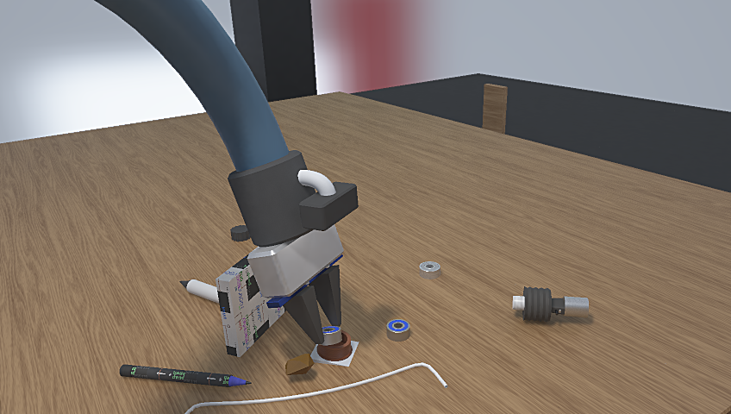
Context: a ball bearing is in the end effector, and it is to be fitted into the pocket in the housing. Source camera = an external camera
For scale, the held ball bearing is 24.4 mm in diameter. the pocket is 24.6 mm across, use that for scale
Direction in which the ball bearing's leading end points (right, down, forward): [0.10, 0.99, 0.10]
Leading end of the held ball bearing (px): x=329, y=340
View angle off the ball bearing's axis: 72 degrees

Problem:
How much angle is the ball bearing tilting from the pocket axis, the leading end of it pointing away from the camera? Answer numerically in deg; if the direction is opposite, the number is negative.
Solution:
-19

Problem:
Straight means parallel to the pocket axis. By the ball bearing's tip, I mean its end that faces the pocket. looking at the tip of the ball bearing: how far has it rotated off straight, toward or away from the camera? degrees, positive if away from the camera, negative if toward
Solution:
-19°

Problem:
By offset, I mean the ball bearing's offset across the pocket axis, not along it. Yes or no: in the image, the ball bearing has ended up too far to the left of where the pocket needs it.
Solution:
Yes

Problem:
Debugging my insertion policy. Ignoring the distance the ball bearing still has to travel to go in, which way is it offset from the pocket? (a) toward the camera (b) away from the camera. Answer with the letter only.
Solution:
a
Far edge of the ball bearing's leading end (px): x=330, y=336
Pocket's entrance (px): x=335, y=338
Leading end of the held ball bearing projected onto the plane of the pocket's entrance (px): x=329, y=345
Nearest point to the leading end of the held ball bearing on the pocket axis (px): x=335, y=334
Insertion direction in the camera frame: [-0.06, 0.91, 0.41]

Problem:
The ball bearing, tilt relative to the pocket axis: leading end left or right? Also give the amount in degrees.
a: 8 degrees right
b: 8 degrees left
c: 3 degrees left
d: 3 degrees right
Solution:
a

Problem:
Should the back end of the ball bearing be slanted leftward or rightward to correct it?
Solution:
It should be slanted rightward.
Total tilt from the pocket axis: 20 degrees
